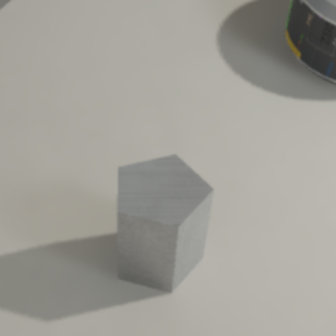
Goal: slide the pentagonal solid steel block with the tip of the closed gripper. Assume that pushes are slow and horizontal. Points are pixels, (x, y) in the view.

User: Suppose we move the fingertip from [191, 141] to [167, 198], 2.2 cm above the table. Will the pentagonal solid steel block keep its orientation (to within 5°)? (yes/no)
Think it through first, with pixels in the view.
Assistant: In the view, it goes mostly down.
The center of mass is at [158, 225]. Projected to the push's height, it's at [158, 219].
The push's line passes through the center of mass.
Pushing down, through the center of mass, slides it with almost no turn.
Answer: yes
